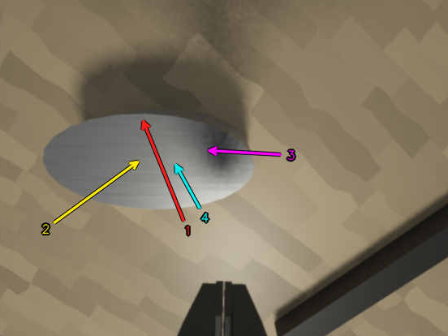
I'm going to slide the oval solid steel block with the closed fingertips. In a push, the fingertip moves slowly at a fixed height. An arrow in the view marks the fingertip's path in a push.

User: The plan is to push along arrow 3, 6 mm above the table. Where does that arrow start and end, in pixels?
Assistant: From (279, 154) to (209, 150)

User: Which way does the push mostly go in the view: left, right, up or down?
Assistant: left

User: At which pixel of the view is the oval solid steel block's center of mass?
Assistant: (160, 153)

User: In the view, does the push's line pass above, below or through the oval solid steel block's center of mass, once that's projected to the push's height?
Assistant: Through it

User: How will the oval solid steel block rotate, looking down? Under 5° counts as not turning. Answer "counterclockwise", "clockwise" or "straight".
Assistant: straight
